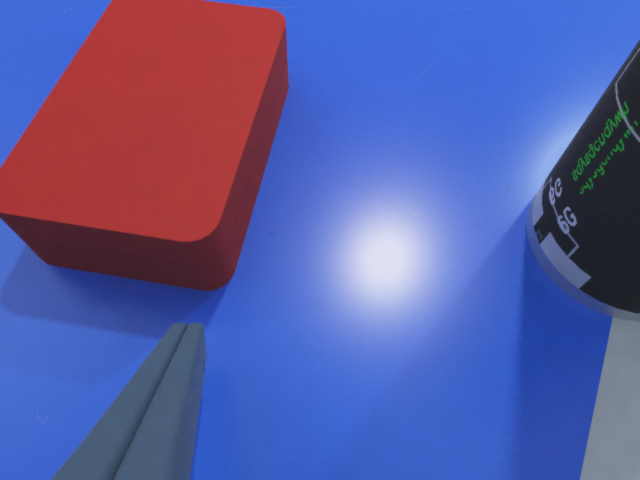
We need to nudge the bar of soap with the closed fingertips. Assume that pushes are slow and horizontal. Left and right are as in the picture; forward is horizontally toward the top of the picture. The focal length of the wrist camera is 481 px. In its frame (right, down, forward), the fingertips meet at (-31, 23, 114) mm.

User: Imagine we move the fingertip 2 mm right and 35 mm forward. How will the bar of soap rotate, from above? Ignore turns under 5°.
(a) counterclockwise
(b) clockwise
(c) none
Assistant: a

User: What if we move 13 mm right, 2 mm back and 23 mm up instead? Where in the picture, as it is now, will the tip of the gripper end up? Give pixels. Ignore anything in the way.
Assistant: (232, 307)

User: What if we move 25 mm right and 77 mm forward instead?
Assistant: (302, 108)

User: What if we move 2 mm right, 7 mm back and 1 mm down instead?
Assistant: (197, 370)

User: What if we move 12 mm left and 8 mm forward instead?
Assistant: (146, 307)
